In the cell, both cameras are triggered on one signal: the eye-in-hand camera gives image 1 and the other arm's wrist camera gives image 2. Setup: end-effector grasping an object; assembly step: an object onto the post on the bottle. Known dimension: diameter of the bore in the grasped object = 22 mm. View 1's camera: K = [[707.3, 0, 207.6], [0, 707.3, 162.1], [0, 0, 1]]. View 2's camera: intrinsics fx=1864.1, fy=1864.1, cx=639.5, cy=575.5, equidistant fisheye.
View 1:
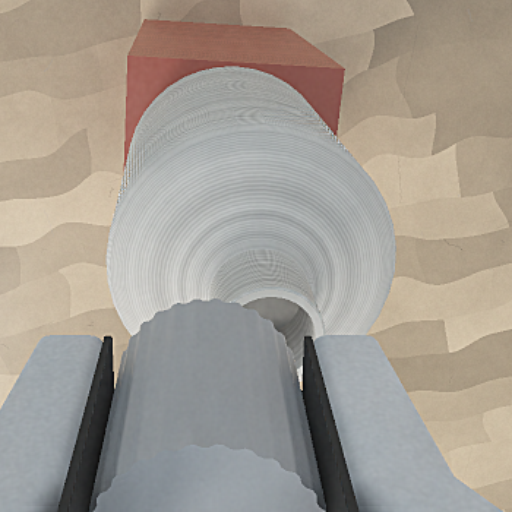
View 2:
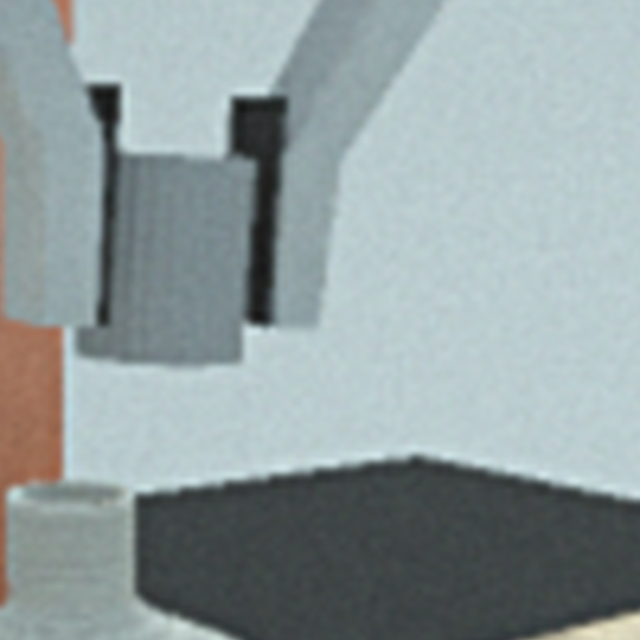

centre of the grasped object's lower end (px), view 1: [207, 378]
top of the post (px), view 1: [269, 338]
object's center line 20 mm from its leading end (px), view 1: [207, 476]
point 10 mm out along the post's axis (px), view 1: [277, 371]
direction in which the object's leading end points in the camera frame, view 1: [0.00, -0.29, 0.96]
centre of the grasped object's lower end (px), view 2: [157, 356]
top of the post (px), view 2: [70, 492]
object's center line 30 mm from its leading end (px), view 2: [170, 159]
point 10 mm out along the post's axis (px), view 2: [70, 428]
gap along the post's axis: 21.2 mm
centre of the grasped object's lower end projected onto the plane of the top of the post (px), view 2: [156, 493]
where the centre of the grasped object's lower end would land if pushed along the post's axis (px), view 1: [202, 307]
